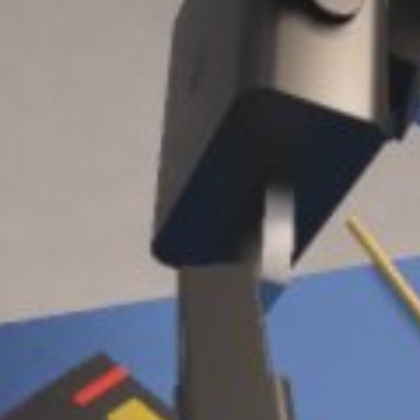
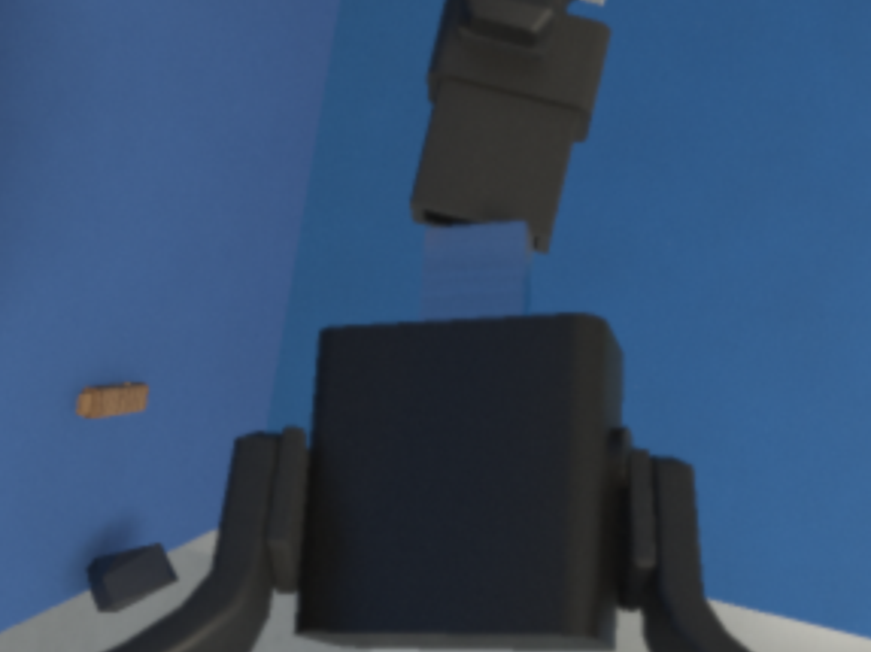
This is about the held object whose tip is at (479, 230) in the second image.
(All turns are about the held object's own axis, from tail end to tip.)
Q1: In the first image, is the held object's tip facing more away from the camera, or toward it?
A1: toward

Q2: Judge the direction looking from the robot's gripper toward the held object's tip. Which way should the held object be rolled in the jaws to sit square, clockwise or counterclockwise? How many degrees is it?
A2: 19° clockwise

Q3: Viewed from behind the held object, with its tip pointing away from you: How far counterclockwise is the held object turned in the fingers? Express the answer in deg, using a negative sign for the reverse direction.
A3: 19

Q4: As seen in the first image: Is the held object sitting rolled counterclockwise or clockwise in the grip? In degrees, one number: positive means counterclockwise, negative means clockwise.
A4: -19

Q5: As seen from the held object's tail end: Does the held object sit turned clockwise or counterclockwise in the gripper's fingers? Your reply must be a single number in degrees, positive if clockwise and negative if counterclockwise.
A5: -19
